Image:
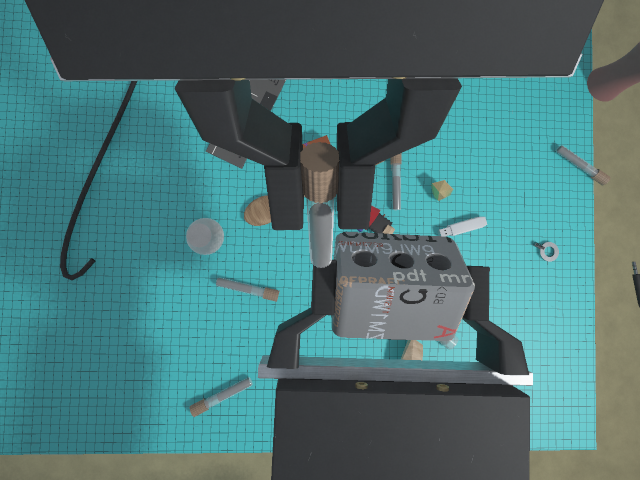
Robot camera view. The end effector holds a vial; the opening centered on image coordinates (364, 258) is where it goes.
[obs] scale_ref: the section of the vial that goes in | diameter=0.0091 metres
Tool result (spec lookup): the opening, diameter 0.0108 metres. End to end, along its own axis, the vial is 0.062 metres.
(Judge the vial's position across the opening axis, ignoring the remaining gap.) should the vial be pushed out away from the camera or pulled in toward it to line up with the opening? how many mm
pushed out away from the camera, 9.0 mm
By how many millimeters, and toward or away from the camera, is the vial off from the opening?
9.0 mm toward the camera.
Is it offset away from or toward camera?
Toward
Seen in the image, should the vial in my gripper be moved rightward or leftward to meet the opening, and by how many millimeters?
Rightward, 18.2 mm
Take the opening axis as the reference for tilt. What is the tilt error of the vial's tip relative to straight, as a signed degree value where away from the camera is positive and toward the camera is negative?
+22°
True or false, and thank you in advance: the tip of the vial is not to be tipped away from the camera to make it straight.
True
